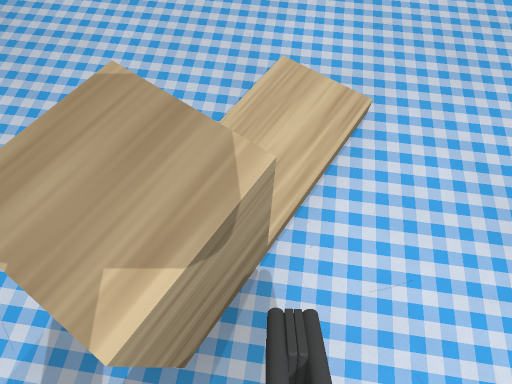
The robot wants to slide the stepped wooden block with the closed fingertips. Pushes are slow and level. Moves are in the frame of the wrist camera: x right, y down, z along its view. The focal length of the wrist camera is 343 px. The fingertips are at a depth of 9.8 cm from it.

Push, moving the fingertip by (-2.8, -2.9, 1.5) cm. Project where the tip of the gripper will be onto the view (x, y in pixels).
(201, 228)

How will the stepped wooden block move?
It slides along with almost no turn.
